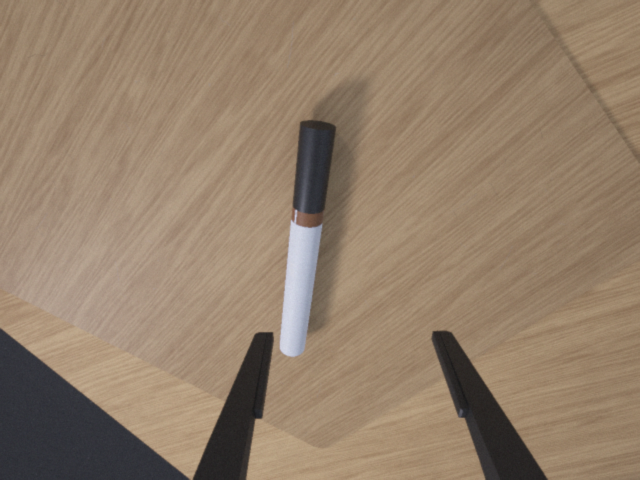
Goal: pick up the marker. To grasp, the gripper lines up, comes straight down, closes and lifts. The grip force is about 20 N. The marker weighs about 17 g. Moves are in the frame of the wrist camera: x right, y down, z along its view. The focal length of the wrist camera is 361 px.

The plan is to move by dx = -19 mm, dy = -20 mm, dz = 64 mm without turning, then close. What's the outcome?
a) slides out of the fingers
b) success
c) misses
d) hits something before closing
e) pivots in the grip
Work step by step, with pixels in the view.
Open fingertips: [253, 266] and [358, 265]
Their height above the table: 14 mm
Way in: clear.
The fingers overlap it by 3 mm from their tips.
They meet a corner or a slope.
That's too steep for friction to hold.
Answer: a
